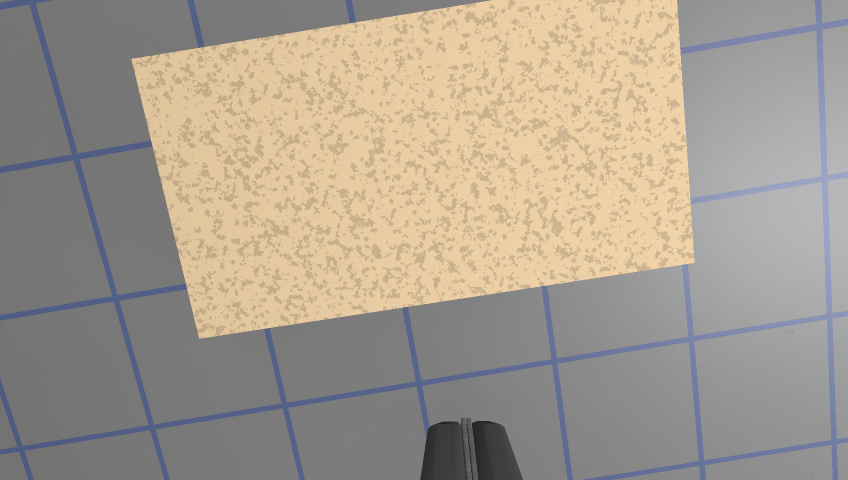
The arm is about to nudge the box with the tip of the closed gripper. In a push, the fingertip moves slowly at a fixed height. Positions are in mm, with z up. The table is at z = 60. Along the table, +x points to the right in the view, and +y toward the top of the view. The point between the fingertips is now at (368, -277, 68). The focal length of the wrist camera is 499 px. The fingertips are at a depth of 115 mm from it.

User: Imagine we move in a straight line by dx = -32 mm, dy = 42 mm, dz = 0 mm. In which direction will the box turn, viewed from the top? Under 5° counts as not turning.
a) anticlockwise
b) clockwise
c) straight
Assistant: b

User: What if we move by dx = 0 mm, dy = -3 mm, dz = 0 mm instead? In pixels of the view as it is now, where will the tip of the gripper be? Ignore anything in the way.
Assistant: (464, 447)
